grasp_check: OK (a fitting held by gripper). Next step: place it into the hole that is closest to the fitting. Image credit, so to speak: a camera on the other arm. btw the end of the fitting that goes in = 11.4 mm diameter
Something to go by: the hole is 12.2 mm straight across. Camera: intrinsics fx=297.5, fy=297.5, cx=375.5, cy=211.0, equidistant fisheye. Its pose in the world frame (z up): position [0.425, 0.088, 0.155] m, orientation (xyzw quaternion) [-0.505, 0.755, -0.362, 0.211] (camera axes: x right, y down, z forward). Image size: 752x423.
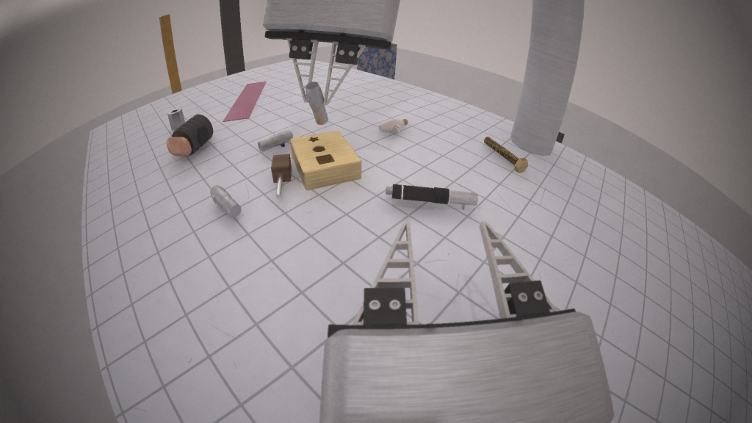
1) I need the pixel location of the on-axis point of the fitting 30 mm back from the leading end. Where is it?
[314, 94]
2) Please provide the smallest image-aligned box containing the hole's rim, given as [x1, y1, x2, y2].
[312, 145, 325, 151]
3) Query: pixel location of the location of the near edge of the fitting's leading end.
[322, 124]
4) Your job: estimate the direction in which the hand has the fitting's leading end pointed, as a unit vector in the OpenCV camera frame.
[0.09, 0.52, 0.85]
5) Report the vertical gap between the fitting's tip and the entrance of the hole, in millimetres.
29.5 mm
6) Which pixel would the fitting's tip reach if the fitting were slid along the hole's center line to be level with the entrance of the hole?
[323, 149]
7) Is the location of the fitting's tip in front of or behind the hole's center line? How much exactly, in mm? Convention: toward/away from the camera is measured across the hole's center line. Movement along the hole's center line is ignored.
in front, 2.2 mm
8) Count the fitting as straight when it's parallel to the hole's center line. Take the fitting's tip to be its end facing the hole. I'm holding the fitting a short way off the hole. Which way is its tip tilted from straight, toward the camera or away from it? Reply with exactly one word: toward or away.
away
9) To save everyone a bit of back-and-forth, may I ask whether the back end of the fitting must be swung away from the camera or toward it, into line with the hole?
Away
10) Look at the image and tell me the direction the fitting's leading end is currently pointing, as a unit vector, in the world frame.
[0.23, -0.25, -0.94]
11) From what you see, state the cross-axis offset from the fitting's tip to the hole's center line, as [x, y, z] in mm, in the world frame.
[3.1, 3.7, 0.0]
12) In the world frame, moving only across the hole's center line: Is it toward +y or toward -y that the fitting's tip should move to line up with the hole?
+y
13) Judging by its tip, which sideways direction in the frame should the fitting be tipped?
Left
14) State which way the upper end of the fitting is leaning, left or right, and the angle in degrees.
Left, 11 degrees
